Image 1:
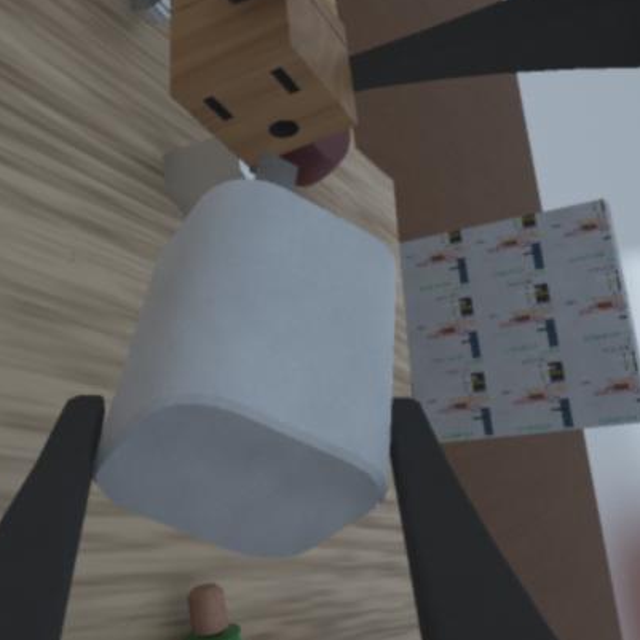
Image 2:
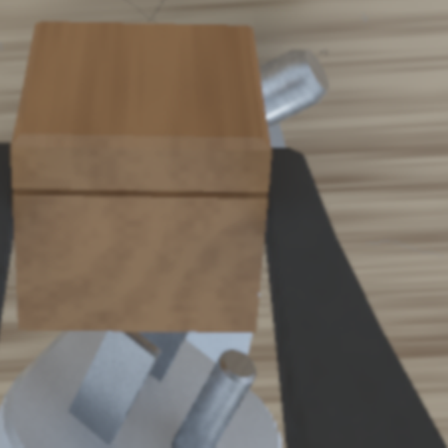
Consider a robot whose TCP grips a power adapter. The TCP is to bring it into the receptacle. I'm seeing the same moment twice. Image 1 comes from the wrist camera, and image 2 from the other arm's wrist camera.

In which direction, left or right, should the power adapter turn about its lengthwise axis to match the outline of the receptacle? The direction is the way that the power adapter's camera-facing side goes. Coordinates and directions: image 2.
right
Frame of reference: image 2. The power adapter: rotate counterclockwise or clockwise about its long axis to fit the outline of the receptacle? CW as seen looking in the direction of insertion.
clockwise
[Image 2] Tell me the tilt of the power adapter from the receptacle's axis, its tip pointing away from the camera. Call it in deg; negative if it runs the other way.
-1
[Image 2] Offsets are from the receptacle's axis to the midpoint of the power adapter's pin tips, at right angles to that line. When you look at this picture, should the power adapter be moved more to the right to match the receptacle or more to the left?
left
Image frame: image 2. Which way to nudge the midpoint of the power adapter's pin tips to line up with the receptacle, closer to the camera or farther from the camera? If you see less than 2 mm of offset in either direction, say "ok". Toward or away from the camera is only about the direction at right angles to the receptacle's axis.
ok
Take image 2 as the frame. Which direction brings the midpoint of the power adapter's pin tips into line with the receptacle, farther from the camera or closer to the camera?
closer
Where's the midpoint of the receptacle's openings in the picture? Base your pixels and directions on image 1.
(267, 111)
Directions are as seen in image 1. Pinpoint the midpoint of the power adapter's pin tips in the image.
(286, 197)
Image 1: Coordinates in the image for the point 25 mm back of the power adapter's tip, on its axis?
(266, 310)
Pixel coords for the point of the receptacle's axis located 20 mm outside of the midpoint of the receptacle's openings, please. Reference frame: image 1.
(274, 213)
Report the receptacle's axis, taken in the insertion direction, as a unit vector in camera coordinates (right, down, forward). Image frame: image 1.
[-0.06, -0.87, 0.49]
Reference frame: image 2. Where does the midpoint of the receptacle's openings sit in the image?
(139, 255)
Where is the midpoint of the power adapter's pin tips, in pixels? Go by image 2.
(198, 332)
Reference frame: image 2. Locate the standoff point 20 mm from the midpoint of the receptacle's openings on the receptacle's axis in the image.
(136, 383)
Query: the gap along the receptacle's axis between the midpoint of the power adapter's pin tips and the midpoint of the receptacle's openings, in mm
12.9
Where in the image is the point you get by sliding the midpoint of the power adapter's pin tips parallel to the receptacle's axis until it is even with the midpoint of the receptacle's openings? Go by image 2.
(203, 247)
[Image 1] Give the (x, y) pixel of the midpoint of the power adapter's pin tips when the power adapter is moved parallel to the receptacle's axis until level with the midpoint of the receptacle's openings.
(281, 135)
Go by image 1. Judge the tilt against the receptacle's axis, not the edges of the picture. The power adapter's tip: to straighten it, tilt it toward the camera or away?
Toward, by 17°.
